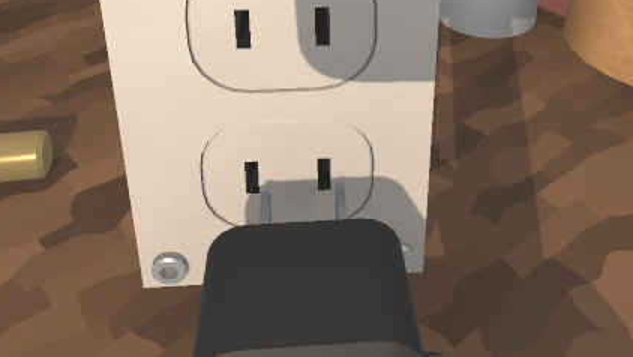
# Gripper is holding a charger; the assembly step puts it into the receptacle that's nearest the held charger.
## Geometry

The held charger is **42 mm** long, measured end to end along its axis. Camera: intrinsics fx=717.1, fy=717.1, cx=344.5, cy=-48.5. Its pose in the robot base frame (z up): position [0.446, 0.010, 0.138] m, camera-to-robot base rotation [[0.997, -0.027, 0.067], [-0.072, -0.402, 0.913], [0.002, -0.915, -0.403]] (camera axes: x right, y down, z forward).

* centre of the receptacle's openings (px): (288, 176)
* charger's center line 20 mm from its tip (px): (305, 284)
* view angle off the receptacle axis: 41 degrees
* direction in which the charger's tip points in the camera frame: [-0.08, -0.33, 0.94]
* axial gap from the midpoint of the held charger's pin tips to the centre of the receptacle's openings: 3 mm
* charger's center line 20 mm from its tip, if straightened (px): (305, 293)
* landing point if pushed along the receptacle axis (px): (302, 185)

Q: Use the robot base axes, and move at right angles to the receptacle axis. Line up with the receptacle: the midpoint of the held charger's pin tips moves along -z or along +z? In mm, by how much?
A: +z, 2 mm

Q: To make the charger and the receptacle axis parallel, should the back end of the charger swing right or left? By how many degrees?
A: 0 degrees

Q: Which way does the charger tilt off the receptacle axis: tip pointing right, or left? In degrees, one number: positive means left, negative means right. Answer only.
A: 0

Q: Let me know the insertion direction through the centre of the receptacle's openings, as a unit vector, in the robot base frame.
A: [0.00, 1.00, 0.00]

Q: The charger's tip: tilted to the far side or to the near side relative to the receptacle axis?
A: far side

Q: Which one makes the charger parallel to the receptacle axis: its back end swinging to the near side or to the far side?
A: far side

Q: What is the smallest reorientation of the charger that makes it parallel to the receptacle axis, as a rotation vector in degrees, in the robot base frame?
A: [5, 0, 0]

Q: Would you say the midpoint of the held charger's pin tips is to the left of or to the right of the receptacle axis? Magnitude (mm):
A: right, 3 mm

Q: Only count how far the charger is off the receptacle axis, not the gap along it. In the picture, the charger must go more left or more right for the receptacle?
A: More left

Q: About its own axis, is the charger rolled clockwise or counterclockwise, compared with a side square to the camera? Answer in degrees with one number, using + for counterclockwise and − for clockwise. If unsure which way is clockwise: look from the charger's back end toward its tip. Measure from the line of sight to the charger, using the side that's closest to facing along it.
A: 0

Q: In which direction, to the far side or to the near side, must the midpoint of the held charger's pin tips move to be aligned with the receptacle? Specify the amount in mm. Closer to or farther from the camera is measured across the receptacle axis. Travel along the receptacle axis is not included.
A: near side, 2 mm

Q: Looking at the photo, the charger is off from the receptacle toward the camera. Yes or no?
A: No

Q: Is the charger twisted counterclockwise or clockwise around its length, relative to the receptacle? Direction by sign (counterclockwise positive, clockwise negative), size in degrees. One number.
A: 0
